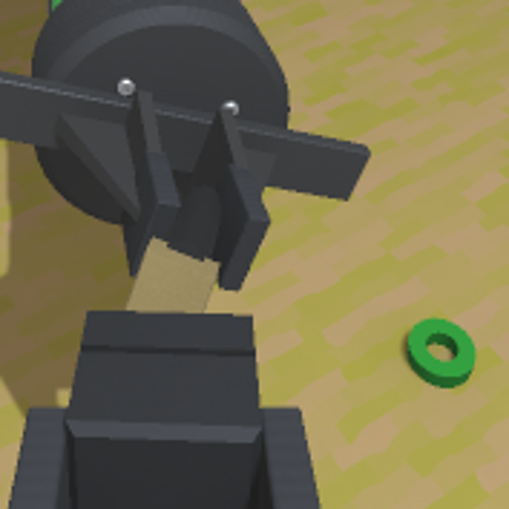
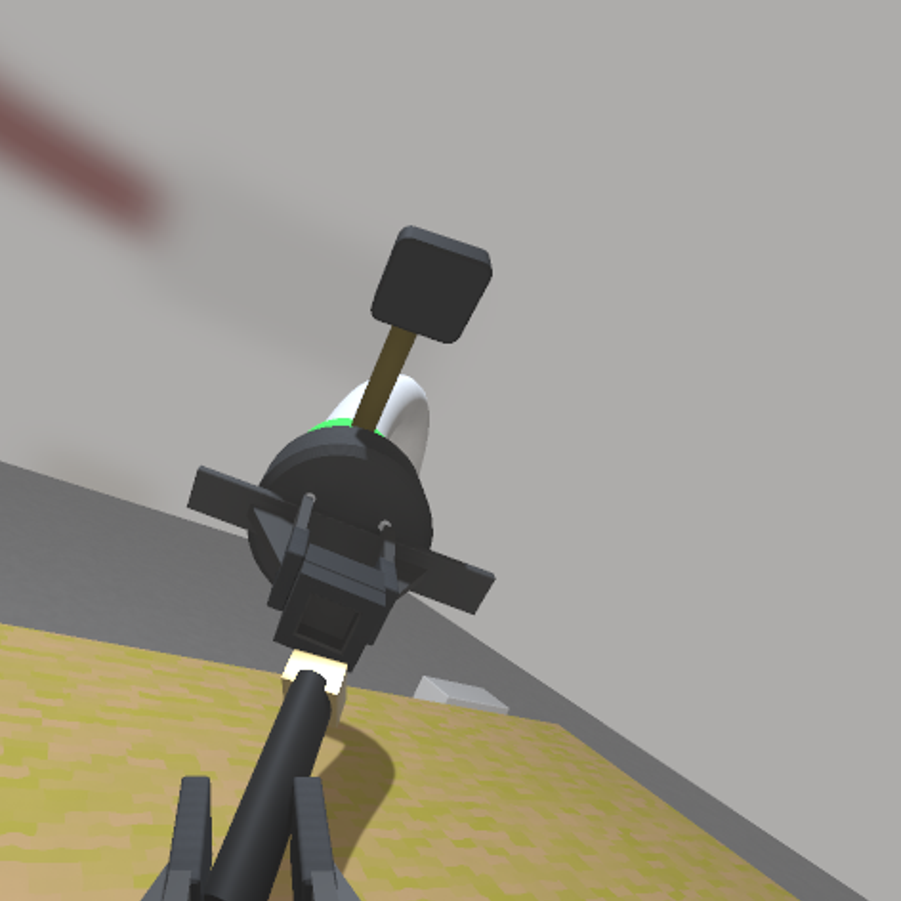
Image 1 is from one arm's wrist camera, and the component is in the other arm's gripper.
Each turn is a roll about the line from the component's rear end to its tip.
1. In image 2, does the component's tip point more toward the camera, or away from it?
Away
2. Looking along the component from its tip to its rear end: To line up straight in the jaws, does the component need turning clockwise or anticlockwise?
Anticlockwise
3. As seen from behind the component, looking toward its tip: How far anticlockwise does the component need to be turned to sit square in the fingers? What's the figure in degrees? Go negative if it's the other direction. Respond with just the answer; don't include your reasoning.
-6
